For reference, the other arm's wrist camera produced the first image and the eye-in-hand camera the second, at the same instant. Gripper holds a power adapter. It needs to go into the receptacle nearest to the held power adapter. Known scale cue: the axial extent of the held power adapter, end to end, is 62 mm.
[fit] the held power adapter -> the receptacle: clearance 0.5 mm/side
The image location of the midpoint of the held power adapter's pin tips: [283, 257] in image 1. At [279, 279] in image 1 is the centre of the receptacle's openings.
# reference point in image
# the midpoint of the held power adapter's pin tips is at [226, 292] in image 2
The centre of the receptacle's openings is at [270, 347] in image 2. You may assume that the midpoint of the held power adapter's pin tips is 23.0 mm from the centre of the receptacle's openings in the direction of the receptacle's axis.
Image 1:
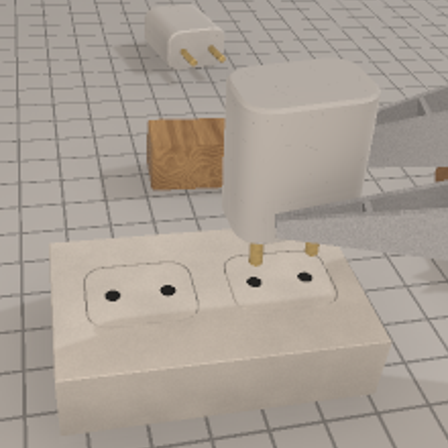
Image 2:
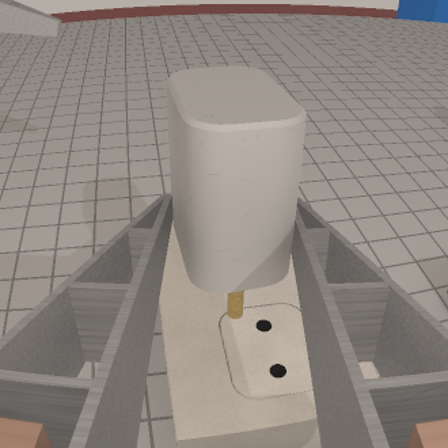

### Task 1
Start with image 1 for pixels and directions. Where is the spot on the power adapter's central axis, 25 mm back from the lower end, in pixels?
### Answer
[290, 194]
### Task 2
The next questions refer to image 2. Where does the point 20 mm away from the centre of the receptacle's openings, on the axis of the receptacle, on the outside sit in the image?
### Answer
[277, 307]
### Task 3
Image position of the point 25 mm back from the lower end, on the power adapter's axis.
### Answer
[227, 223]
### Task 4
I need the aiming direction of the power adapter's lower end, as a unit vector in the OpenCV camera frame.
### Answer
[-0.02, 0.85, 0.52]
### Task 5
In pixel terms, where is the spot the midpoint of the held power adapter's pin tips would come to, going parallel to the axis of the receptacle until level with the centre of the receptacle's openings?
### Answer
[224, 339]
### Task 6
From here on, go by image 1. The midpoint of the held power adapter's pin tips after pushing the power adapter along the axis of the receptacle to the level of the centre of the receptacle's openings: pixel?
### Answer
[274, 309]
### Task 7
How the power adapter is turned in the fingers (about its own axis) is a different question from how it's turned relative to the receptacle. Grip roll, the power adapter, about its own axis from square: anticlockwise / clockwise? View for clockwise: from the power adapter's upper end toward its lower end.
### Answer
Anticlockwise
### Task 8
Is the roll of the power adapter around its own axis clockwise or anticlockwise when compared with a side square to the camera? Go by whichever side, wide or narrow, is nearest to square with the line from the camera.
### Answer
Anticlockwise
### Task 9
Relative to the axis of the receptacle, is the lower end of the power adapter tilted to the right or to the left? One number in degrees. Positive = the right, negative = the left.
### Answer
2
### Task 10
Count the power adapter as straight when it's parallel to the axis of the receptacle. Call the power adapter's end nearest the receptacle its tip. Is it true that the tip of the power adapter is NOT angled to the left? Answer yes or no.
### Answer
yes
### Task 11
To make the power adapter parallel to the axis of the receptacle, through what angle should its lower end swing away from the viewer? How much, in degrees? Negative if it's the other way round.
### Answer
-1
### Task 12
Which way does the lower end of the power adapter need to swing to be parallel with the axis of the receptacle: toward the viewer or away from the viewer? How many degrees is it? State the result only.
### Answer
1 degree toward
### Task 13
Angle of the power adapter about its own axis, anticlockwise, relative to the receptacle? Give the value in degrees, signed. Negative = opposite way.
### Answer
4
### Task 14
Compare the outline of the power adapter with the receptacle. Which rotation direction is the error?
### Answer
Counterclockwise
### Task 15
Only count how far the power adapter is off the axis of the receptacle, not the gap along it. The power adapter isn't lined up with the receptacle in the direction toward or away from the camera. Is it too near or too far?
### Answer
Too near
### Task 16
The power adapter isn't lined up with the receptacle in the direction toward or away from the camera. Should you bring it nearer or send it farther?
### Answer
Farther
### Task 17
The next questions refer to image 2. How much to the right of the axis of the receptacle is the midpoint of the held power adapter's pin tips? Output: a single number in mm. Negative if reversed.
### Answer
-15
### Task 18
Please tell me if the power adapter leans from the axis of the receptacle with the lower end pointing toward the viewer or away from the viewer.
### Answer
Toward
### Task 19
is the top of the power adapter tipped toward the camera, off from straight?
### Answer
no
